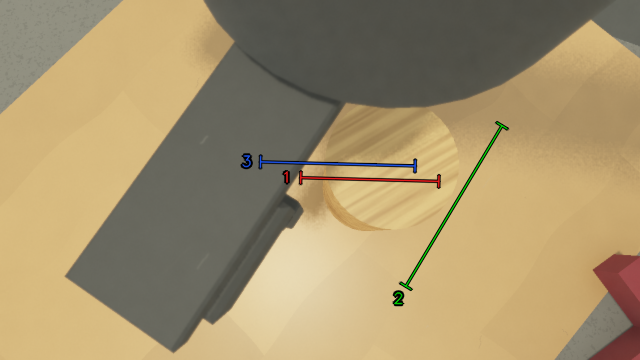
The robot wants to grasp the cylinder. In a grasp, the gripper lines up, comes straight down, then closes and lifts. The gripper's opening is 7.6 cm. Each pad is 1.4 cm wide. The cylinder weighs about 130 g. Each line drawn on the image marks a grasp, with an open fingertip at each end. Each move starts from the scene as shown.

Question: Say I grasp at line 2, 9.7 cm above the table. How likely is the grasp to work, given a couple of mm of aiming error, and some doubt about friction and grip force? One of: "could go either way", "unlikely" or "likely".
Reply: unlikely

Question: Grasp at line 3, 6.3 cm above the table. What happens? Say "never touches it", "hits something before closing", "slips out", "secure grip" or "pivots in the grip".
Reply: hits something before closing
